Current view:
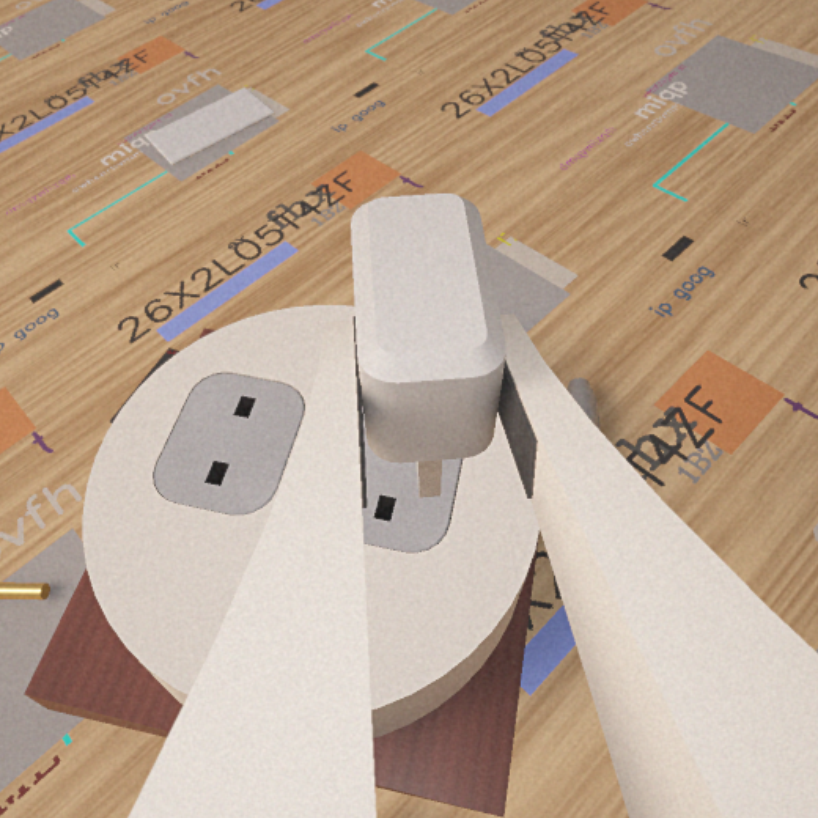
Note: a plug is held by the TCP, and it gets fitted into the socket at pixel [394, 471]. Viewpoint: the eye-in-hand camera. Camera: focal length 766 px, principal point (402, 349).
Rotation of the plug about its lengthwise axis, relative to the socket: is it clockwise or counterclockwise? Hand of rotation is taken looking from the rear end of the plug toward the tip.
Counterclockwise

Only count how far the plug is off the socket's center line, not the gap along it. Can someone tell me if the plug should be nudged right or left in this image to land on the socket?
It should be nudged left.

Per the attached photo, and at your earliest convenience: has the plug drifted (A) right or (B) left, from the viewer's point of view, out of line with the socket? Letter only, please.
A

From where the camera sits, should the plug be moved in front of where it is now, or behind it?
behind

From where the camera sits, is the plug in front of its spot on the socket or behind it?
in front

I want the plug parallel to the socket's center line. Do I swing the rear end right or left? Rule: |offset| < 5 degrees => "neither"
neither

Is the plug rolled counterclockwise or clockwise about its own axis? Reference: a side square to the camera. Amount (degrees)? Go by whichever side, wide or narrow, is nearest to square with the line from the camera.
5.3 degrees counterclockwise

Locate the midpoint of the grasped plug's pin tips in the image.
(422, 432)

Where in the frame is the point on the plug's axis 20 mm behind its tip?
(423, 371)

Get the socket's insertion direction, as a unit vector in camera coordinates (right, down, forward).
[0.00, 0.61, 0.79]

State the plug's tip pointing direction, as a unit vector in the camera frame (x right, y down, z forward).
[0.02, 0.61, 0.79]

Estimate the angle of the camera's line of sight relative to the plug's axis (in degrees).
31.3

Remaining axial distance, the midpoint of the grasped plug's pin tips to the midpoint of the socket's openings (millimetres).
57.4 mm

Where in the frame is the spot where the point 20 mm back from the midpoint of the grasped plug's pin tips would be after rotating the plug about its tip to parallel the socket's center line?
(425, 371)

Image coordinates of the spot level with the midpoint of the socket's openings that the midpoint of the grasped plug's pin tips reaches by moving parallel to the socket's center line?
(417, 550)
